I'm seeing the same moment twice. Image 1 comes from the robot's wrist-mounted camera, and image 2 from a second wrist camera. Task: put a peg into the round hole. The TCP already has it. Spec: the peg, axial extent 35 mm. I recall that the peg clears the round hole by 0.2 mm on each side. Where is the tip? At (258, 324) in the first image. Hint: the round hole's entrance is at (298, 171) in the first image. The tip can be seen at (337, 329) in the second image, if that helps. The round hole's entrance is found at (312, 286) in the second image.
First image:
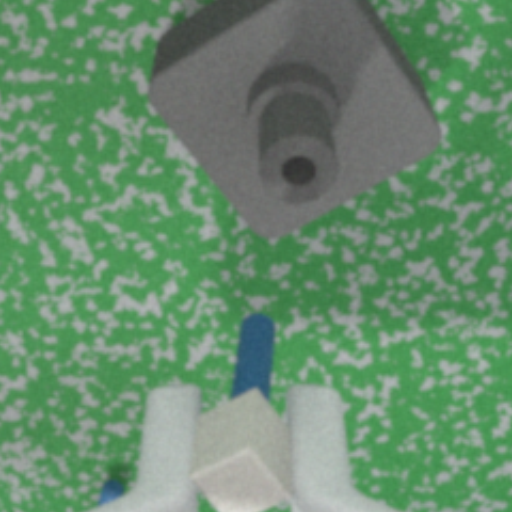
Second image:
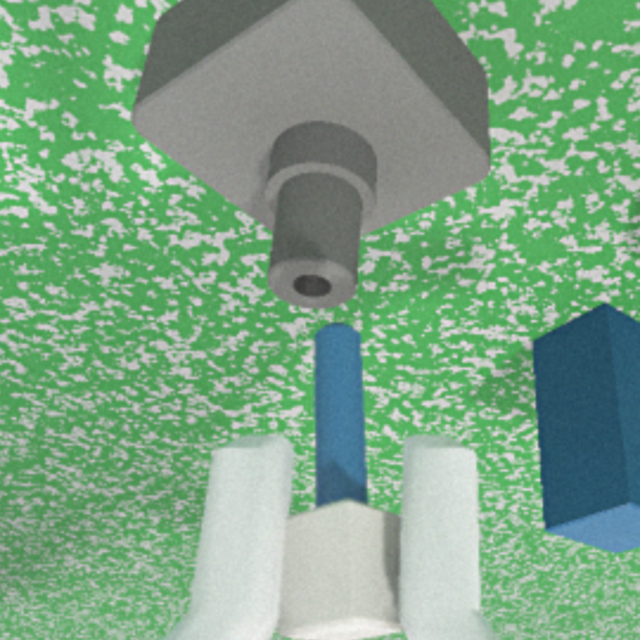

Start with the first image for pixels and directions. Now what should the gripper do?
Tilt the peg's rear end 5° right and 4° farther from the camera, pivoting on its tip. Move the peg 7.9 mm right and 16.7 mm closer to the camera. Then push it straight in.
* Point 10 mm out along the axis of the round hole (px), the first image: (301, 203)
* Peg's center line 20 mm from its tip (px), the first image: (248, 411)
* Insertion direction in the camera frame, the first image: [0.00, -0.43, 0.90]
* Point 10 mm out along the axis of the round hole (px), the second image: (306, 343)
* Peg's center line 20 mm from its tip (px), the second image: (341, 492)
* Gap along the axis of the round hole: 18.4 mm
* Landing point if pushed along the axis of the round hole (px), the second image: (346, 210)
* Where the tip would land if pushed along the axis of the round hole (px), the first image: (257, 255)

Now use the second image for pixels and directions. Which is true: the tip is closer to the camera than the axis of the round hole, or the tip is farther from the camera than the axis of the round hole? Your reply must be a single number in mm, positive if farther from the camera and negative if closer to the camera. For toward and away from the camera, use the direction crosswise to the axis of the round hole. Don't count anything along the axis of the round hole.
-18.1

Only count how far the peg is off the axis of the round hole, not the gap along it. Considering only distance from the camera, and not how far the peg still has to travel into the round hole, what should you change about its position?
Move it farther from the camera
